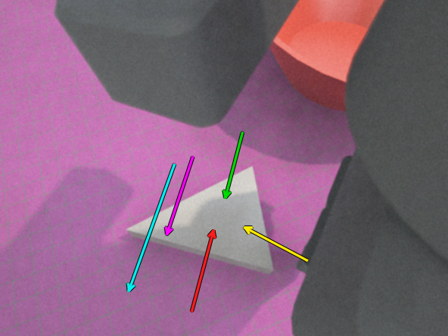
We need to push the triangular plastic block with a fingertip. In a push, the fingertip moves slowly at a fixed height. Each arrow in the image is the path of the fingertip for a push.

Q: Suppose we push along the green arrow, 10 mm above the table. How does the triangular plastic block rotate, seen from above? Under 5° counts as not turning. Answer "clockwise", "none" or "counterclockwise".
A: clockwise
